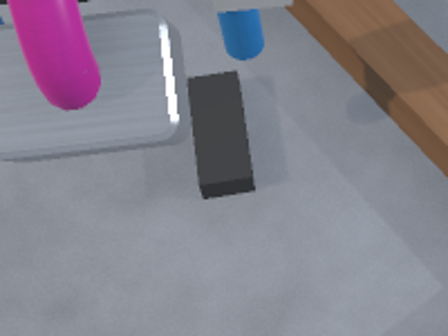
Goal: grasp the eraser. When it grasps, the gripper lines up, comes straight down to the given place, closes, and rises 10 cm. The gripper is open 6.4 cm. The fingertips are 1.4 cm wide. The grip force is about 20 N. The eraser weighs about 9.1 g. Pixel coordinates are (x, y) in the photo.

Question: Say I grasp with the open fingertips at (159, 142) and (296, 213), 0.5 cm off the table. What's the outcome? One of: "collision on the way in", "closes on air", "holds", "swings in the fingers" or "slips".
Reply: slips
